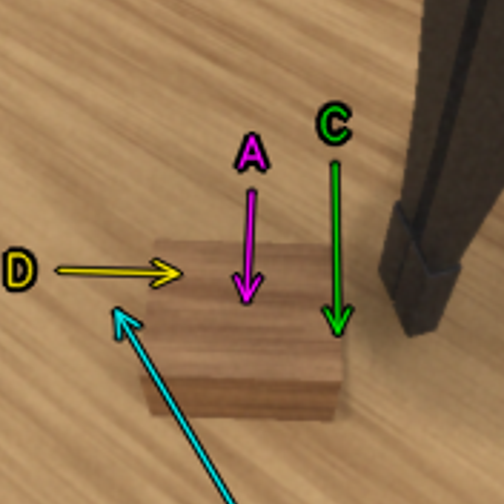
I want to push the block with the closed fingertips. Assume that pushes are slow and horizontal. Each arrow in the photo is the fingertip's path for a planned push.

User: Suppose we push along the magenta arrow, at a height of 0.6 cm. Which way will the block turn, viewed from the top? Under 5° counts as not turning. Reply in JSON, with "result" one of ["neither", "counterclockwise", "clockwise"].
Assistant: {"result": "neither"}

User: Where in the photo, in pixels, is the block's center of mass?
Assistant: (244, 331)

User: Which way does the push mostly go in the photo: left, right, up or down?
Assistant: down
